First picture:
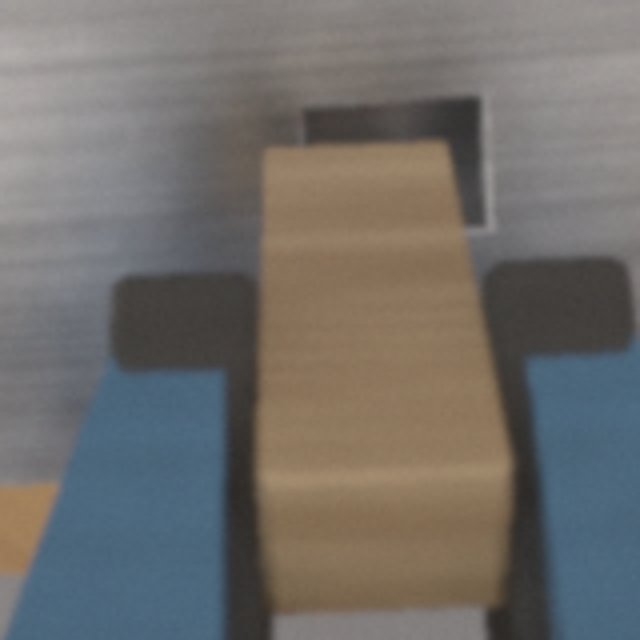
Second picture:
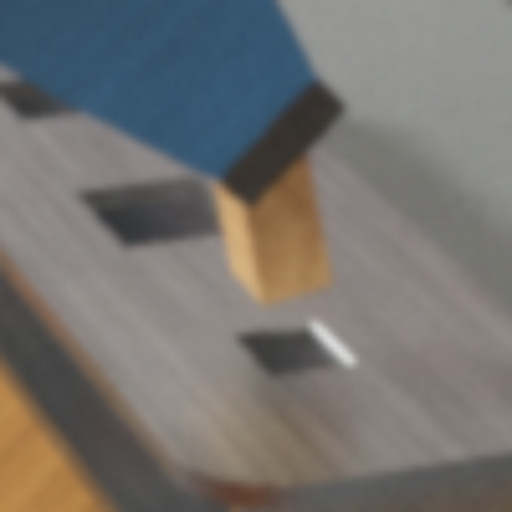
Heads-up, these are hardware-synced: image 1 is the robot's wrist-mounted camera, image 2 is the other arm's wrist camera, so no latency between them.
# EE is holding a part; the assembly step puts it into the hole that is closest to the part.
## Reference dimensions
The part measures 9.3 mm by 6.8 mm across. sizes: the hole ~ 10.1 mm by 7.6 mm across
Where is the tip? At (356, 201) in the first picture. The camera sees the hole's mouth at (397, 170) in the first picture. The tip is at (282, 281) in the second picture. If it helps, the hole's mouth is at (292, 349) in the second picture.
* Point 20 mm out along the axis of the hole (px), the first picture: (435, 290)
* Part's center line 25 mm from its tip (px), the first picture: (380, 478)
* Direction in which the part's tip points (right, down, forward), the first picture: [0.02, -0.38, 0.92]
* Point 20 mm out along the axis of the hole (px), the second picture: (289, 144)
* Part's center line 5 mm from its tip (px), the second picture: (273, 232)
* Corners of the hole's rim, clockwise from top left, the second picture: (235, 336), (312, 324), (351, 363), (272, 375)
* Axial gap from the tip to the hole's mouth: 5.7 mm
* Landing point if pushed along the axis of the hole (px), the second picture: (283, 339)
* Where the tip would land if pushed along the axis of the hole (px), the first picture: (350, 172)

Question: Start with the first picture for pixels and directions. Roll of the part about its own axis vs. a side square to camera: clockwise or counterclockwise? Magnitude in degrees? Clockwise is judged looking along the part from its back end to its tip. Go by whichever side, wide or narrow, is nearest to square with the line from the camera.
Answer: Clockwise, 3°

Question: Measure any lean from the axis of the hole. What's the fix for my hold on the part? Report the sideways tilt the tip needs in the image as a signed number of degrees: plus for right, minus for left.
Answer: -4°

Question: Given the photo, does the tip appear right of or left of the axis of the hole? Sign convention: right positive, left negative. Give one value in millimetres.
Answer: -2.5

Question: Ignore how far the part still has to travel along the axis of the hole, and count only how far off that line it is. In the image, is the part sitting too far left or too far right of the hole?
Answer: Left

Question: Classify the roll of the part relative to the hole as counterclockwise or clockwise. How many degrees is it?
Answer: Clockwise, 1°

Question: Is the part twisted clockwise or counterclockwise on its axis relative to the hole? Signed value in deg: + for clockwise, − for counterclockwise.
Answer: 1

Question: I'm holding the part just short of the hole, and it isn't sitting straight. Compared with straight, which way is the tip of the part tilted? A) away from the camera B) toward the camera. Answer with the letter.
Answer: B
